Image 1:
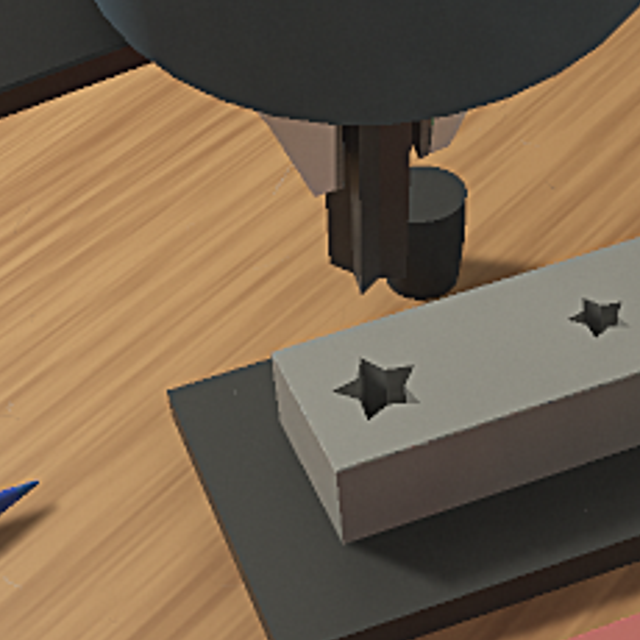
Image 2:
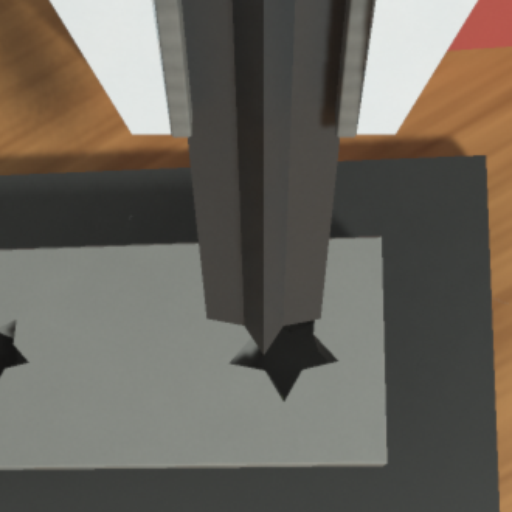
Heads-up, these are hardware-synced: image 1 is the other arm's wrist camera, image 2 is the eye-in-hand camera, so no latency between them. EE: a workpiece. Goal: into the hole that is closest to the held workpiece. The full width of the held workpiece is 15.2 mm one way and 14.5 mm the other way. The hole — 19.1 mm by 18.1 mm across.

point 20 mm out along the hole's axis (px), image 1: (374, 317)
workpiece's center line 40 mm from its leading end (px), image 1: (369, 149)
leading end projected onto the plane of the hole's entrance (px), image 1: (379, 387)

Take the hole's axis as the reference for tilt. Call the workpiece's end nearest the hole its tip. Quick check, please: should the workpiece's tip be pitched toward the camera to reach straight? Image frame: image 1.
Yes

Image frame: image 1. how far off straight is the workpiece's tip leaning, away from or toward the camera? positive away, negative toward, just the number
+21.2°
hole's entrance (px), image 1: (379, 387)

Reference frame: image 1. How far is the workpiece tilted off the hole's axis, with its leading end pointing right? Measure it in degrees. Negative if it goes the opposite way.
-1.8

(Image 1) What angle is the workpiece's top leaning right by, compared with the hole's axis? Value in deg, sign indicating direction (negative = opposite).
1.8
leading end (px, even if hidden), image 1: (370, 262)
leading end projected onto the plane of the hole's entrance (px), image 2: (283, 344)

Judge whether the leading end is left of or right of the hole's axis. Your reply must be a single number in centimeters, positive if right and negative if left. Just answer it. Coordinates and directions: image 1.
0.00
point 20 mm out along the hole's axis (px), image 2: (273, 325)
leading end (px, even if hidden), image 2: (263, 306)
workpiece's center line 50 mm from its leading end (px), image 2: (263, 10)

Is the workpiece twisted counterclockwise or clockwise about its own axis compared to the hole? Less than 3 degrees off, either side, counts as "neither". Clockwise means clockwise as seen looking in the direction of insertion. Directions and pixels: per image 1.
neither
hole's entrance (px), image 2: (283, 344)
